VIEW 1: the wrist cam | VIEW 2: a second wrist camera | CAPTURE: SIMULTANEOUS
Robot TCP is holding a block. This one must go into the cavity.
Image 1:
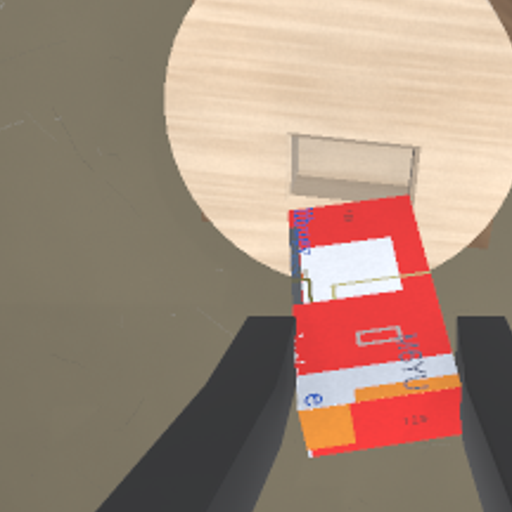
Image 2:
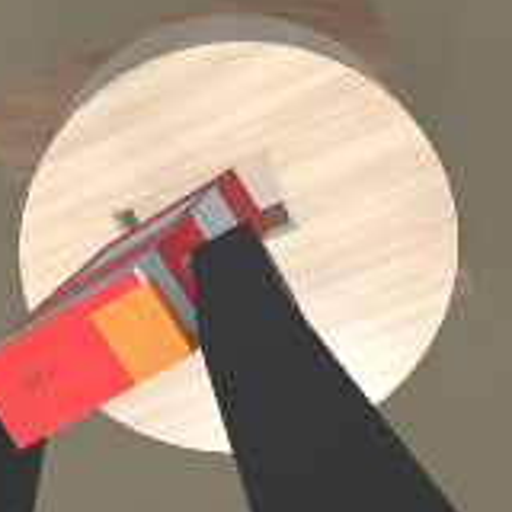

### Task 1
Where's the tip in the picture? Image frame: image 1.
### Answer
(351, 225)
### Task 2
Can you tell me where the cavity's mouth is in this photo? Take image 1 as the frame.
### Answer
(351, 174)
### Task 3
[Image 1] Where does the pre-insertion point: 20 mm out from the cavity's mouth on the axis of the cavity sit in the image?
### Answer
(344, 208)
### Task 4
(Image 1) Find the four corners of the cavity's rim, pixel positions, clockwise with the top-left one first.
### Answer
(291, 138), (414, 151), (408, 208), (289, 196)
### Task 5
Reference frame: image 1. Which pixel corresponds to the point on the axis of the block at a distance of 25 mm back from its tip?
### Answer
(363, 301)
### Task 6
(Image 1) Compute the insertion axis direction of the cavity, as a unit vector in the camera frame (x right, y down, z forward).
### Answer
[0.01, -0.53, 0.85]
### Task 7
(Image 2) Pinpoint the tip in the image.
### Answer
(186, 236)
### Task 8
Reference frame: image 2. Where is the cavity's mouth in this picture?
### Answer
(205, 219)
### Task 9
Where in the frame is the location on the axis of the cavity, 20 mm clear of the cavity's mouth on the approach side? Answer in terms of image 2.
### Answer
(206, 260)
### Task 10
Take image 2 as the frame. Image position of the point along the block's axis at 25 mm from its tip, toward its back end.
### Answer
(145, 282)
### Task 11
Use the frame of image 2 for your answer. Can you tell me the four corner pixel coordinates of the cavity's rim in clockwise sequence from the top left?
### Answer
(119, 215), (263, 154), (292, 224), (151, 281)
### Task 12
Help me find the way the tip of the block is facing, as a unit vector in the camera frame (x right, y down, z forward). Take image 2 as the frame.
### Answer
[0.24, -0.33, 0.91]
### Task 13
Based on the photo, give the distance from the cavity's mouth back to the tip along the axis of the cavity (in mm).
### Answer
18.1 mm
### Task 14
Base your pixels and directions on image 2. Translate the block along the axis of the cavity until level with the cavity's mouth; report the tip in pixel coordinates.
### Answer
(187, 201)
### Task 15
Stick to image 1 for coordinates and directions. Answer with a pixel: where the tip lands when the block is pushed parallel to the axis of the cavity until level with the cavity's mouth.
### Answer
(357, 193)
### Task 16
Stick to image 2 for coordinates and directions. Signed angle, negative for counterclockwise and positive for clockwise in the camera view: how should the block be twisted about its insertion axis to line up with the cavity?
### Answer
10°
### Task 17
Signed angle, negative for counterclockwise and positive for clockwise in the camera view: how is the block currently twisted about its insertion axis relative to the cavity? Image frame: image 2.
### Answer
-10°
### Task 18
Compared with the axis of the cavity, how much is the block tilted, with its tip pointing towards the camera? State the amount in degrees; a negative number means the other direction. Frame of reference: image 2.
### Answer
-5
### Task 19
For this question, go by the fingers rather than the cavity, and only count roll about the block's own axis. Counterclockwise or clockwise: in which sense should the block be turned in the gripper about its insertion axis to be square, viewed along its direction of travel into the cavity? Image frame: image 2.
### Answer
Clockwise
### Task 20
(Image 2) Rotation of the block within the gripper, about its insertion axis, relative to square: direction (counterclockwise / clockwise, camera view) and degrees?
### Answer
counterclockwise, 4°
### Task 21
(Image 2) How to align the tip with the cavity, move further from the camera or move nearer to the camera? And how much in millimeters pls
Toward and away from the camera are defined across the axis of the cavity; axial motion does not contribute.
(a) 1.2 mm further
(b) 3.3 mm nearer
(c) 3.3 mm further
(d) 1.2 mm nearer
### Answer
c
